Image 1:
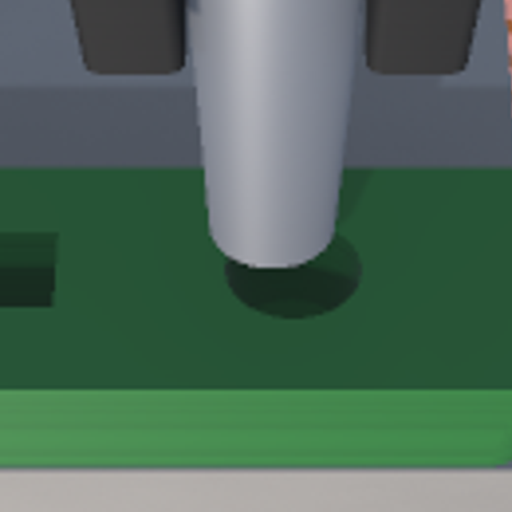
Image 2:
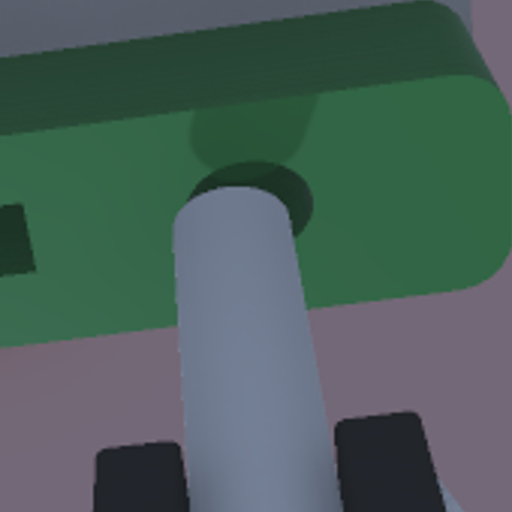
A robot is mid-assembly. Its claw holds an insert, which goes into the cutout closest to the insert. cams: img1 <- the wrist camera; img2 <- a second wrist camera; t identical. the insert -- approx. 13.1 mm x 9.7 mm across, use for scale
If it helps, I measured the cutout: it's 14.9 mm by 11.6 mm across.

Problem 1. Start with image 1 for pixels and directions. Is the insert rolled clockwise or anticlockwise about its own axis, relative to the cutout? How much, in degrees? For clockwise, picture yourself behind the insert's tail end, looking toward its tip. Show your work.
Across its tip, its midline runs from (210, 224) to (333, 224)
Matched to the cutout, that would run from (210, 224) to (333, 224)
So it's rolled about 0°
Answer: 0°

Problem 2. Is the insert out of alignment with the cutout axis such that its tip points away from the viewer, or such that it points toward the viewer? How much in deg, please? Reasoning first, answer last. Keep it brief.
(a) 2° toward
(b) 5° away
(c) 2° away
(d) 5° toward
If it were straight, the insert would be seen about 26° from end-on
It's seen about 21° from end-on
Its tail end leans 26 - 21 = 5° toward the viewer, so its tip points away from the viewer
Answer: b

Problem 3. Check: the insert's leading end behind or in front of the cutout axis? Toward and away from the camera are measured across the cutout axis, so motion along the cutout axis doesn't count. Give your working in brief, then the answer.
Image 1: tip at (272, 224), cutout at (293, 269)
Image 2: tip at (231, 226), cutout at (249, 209)
Let g be the gap along the axis, d the offset away from image 1's camera, and s the offset to the right in image 1
s ≈ -2.3 mm
In image 1 it looks 4.6 mm out along the axis: 0.41 g + 0.91 d + 0.02 s = 4.6
In image 2 it looks 1.6 mm out along the axis: 0.4 g - 0.92 d + 0.02 s = 1.6
Solving: g = 7.8 mm, d = 1.6 mm
Answer: Behind
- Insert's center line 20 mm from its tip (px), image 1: (273, 146)
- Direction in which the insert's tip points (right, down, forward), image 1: [-0.01, 0.37, 0.93]
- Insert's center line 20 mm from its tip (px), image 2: (242, 324)
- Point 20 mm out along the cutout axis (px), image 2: (259, 287)
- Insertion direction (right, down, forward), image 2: [-0.02, -0.58, 0.81]
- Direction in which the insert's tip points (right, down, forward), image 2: [-0.04, -0.65, 0.76]
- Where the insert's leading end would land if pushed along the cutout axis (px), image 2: (228, 198)
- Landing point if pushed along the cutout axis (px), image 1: (272, 255)

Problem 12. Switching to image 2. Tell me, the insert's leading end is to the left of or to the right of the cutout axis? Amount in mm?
2.3 mm left

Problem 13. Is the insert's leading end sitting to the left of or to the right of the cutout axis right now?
Left

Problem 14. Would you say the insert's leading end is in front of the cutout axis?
Yes

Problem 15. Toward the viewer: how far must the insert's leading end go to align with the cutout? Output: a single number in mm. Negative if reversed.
-1.7
